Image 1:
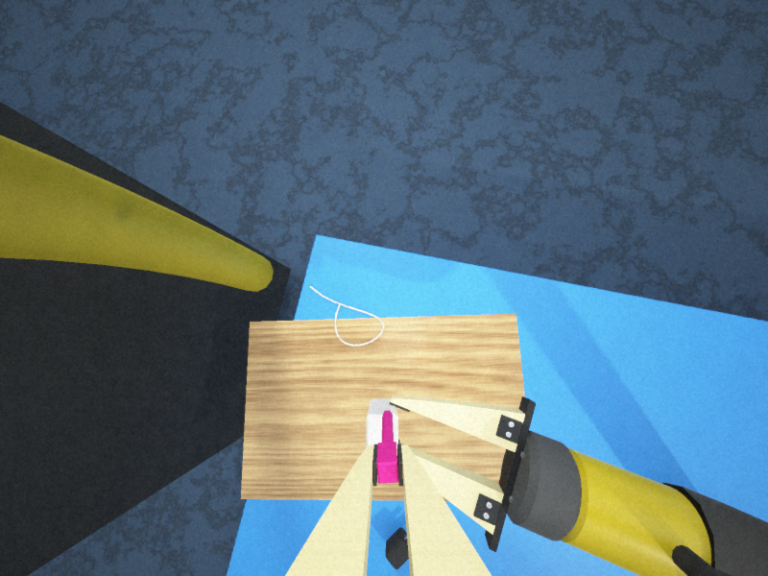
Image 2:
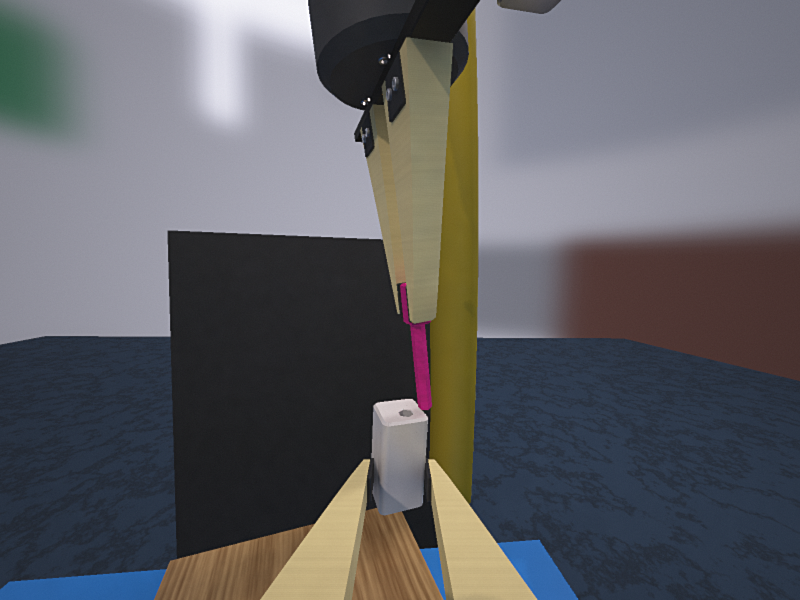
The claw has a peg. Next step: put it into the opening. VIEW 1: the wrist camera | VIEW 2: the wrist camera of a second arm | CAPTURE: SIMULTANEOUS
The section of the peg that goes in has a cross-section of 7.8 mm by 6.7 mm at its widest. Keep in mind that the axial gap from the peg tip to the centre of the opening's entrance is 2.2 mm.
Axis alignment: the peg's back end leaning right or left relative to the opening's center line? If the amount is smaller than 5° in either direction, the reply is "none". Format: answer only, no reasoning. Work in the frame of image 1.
none
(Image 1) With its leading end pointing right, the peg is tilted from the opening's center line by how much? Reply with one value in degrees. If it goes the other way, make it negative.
0.9
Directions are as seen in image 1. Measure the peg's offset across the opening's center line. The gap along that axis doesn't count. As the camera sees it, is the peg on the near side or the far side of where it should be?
the near side
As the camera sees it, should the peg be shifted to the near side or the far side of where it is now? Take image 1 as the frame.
the far side
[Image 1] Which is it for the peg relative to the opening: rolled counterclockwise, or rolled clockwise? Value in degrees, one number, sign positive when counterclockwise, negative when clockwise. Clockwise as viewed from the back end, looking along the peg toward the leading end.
3.8
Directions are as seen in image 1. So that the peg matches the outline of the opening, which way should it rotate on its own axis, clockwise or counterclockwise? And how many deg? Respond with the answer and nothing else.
clockwise, 3.8°
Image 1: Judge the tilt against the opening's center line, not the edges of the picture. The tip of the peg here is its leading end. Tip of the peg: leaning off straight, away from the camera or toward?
Toward
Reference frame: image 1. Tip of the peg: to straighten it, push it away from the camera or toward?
Away
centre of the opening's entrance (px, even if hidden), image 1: (387, 429)
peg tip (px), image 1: (387, 414)
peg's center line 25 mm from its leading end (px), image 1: (387, 431)
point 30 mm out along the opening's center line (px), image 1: (387, 444)
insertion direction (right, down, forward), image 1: [0.00, 0.16, 0.99]
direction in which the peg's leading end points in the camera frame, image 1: [0.01, 0.01, 1.00]
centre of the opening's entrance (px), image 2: (405, 412)
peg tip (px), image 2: (425, 406)
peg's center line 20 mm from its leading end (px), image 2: (421, 372)
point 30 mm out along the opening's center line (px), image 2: (408, 359)
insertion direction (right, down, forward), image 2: [-0.05, 0.99, 0.13]
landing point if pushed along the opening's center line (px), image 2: (424, 410)
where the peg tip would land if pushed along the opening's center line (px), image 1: (387, 413)
